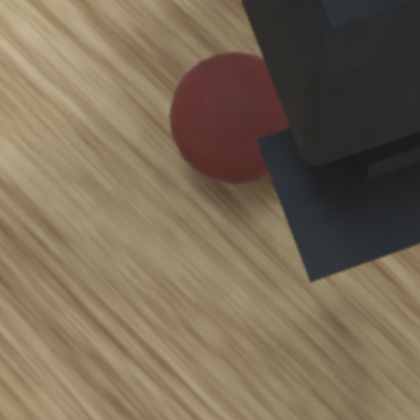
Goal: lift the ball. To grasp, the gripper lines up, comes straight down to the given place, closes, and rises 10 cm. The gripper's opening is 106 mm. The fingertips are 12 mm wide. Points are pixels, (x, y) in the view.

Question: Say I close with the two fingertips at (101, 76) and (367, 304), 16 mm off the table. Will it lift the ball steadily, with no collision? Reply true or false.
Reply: false
